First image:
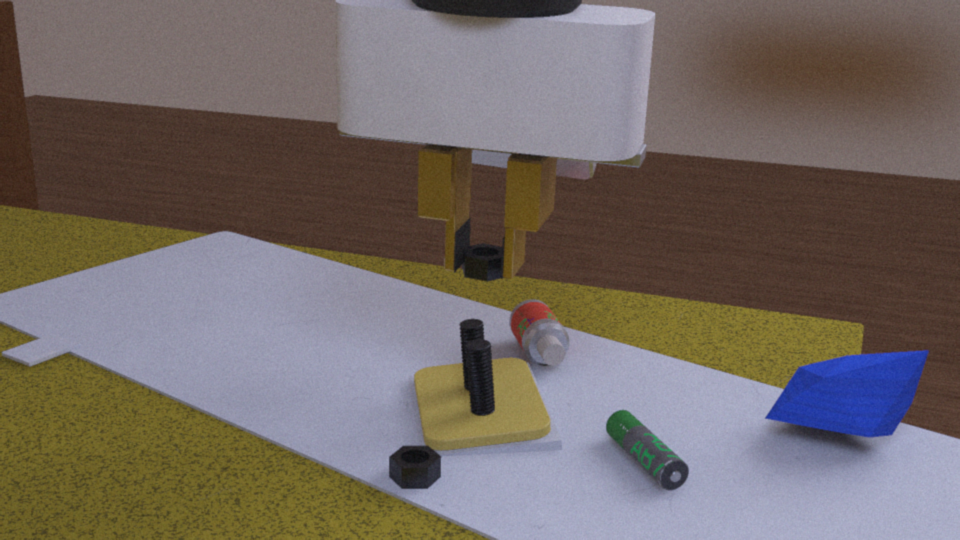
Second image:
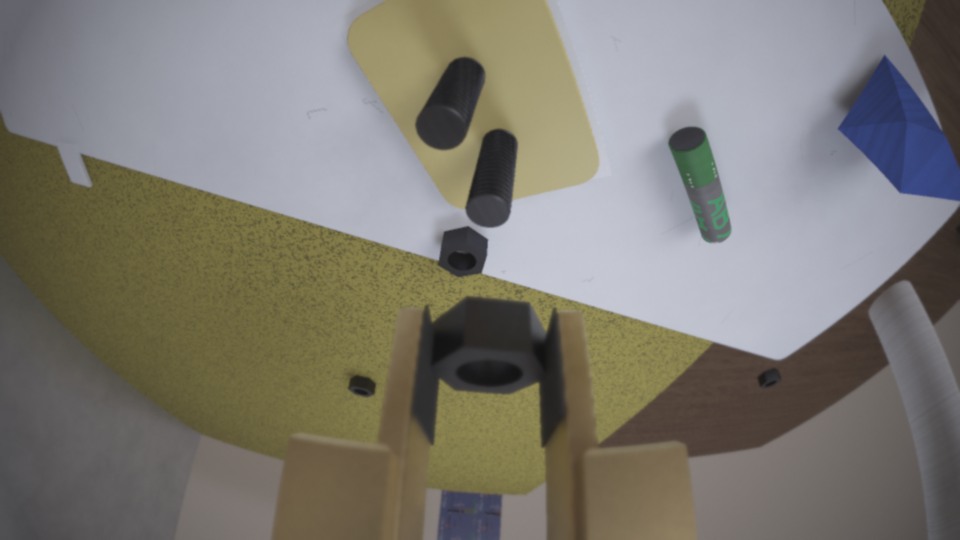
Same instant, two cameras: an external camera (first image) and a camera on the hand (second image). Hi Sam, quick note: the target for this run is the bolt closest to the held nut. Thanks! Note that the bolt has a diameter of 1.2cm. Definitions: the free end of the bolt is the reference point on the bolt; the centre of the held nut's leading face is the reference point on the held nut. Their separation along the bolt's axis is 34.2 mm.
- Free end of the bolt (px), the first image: [478, 343]
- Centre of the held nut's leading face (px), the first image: [484, 272]
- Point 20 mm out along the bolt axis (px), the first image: [475, 303]
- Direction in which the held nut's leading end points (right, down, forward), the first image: [-0.03, 0.93, 0.36]
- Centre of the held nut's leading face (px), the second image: [490, 326]
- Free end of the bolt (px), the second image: [487, 212]
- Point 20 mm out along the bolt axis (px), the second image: [476, 273]
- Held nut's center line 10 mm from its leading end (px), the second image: [489, 373]
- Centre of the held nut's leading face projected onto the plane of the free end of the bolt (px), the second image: [506, 208]
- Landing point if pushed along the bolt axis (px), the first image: [489, 342]
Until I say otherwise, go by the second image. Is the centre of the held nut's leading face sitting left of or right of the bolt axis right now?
Right
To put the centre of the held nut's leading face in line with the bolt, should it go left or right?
Left
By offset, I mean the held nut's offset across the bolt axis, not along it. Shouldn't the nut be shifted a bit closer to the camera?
No
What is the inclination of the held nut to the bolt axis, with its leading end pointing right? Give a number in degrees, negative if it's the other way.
-5.8
